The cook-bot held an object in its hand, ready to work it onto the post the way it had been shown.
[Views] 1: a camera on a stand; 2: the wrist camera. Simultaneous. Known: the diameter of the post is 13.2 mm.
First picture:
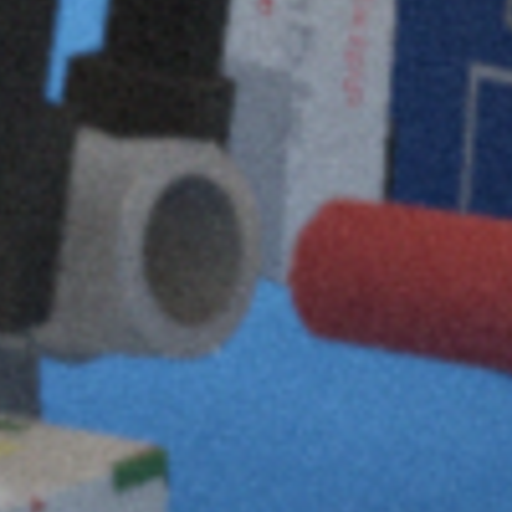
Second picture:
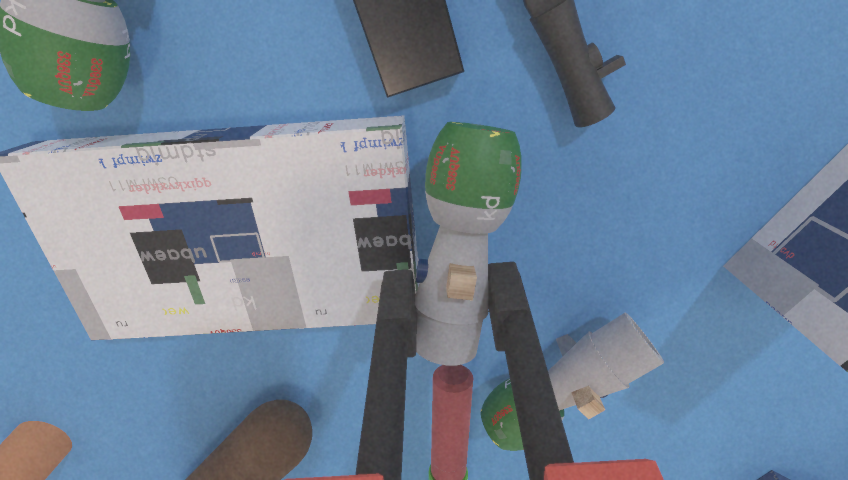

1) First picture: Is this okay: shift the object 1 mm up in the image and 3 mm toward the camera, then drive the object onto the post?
No. That move goes the wrong way. Swing the object's back end 6° up in the image and 8° toward the camera, pivoting on its leading end. Shift the object 1 mm up in the image and 3 mm away from the camera. Then slide it straight on.
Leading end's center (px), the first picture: x=193, y=250
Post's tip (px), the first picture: x=316, y=265
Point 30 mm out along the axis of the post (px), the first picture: x=52, y=221
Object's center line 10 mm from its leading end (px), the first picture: x=113, y=248
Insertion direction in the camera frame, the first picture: [0.79, 0.16, -0.59]
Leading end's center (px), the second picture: x=444, y=346
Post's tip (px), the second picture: x=453, y=373
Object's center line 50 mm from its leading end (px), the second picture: x=470, y=189
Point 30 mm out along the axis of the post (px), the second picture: x=457, y=296
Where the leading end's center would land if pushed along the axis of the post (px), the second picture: x=443, y=373
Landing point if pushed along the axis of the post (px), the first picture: x=298, y=268

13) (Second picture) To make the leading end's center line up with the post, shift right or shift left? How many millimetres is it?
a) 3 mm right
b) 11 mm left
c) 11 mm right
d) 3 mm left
a
